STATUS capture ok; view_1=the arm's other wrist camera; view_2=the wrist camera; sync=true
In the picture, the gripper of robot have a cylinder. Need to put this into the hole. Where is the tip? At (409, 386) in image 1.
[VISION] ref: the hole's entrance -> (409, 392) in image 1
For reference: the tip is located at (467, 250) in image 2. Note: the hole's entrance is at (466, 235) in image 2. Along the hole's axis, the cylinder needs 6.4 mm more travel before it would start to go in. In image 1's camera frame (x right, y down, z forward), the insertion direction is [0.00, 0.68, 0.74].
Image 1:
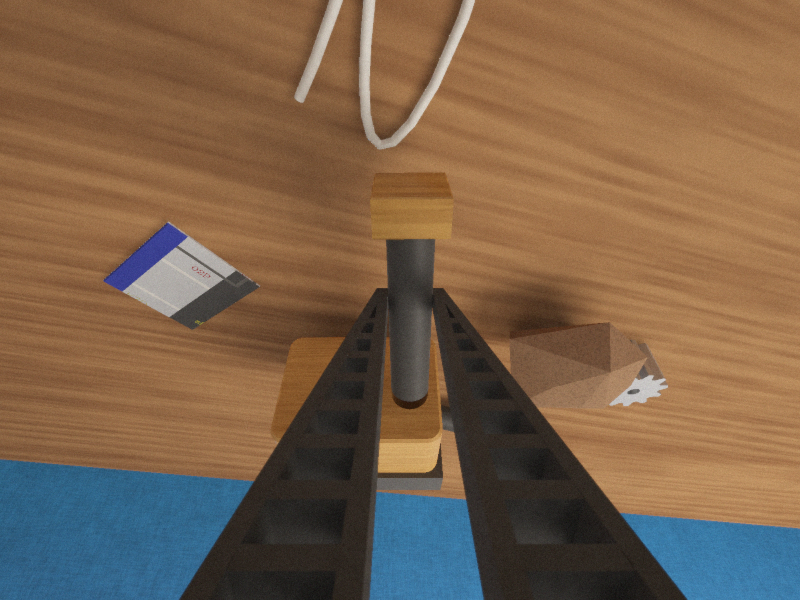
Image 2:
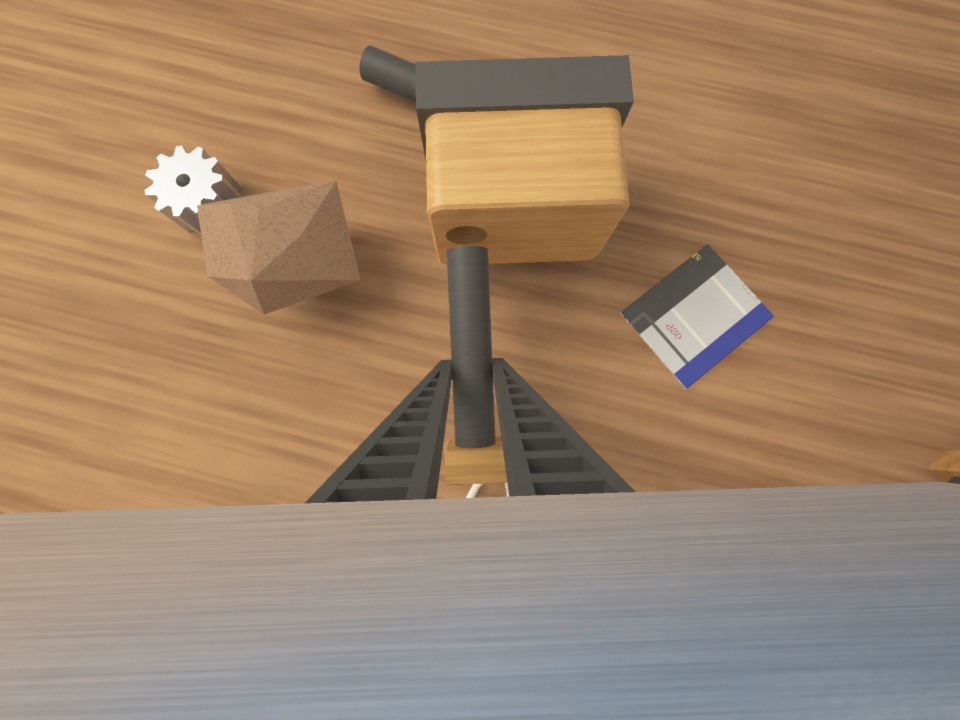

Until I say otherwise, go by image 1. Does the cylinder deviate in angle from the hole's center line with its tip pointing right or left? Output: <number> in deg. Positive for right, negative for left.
1

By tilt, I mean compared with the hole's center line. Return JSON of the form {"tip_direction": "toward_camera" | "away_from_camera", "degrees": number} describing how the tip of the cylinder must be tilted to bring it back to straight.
{"tip_direction": "away_from_camera", "degrees": 12}

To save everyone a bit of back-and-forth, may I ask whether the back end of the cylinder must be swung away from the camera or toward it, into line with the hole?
Toward
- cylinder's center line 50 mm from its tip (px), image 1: (410, 289)
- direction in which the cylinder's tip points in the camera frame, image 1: [0.01, 0.82, 0.58]
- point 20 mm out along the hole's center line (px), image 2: (468, 285)
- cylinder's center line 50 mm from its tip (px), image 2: (472, 380)
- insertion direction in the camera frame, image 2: [-0.04, -0.98, 0.17]
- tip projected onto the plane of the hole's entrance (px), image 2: (466, 234)
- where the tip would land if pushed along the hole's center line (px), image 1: (409, 394)

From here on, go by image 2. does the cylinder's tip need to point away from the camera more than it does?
yes

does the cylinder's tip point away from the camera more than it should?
no
